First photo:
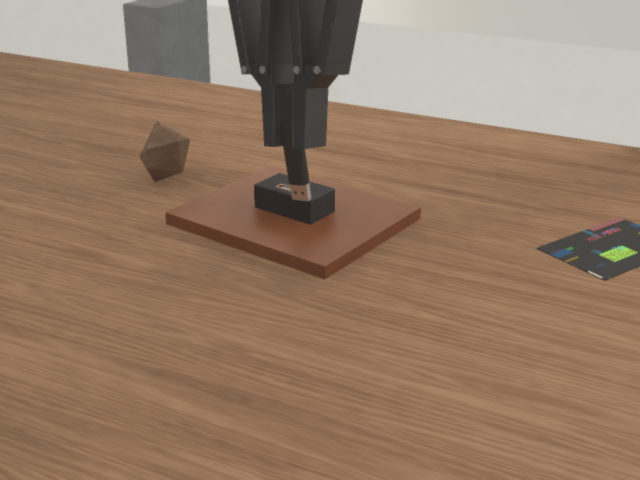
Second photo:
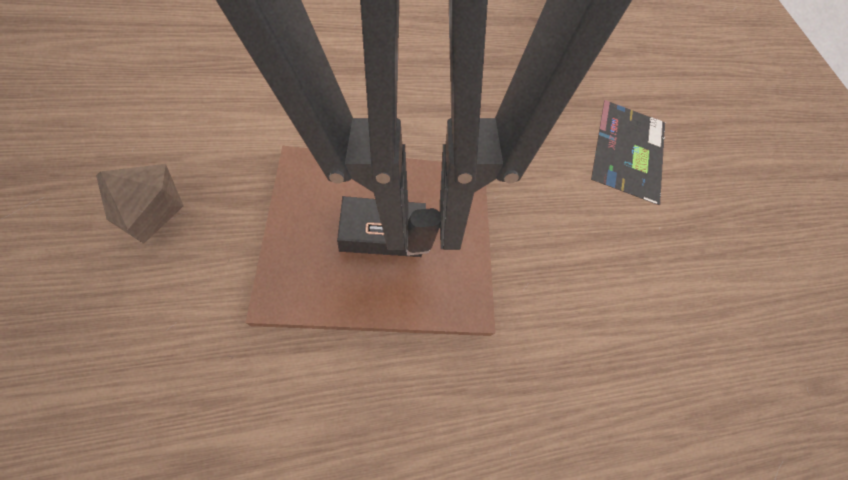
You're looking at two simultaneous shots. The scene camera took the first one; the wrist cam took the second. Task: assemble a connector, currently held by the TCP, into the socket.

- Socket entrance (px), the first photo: (286, 187)
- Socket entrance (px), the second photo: (378, 228)
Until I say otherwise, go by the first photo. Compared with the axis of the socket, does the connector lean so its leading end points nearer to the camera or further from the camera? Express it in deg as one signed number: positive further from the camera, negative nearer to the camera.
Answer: 4
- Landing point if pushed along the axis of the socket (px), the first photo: (301, 200)
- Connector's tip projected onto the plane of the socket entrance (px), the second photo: (417, 251)
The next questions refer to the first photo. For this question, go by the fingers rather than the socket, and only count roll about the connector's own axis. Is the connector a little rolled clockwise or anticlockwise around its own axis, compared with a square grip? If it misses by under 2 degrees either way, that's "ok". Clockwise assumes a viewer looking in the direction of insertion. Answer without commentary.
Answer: Anticlockwise
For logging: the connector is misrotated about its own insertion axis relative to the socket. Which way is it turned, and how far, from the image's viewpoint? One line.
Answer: counterclockwise 10 degrees
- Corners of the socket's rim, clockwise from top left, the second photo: (367, 223), (390, 225), (389, 233), (367, 231)
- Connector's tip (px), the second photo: (417, 250)
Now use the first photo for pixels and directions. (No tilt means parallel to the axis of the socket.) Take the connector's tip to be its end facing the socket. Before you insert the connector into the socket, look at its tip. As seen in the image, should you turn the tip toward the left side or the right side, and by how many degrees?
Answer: The left side, 8 degrees
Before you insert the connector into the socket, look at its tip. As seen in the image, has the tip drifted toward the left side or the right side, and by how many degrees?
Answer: The right side, 8 degrees
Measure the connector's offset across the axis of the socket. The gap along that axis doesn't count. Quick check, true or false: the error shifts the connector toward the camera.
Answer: True
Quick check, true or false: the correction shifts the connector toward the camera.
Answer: False
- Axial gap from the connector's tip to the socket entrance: 0.9 mm
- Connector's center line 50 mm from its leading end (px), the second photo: (425, 220)
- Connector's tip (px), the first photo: (301, 199)
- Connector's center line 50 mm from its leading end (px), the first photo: (290, 127)
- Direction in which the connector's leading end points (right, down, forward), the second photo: [-0.08, 0.28, 0.96]
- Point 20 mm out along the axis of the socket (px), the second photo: (380, 211)
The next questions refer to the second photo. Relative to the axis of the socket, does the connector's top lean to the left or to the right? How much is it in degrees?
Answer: Left, 3 degrees
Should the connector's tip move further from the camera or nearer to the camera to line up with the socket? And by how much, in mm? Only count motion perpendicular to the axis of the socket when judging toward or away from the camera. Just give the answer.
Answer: Further, 8.3 mm
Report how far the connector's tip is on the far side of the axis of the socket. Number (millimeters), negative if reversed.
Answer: -8.3
